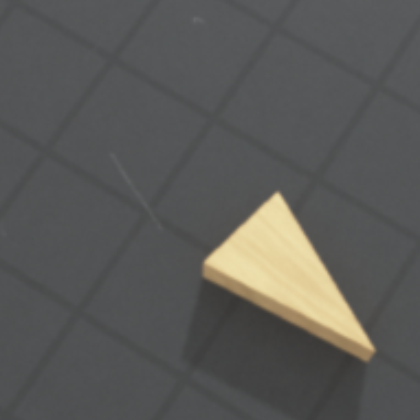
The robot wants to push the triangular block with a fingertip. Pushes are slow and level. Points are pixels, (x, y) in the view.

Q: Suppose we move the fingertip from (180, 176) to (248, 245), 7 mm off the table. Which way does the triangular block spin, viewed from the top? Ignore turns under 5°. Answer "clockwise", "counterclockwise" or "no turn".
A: no turn
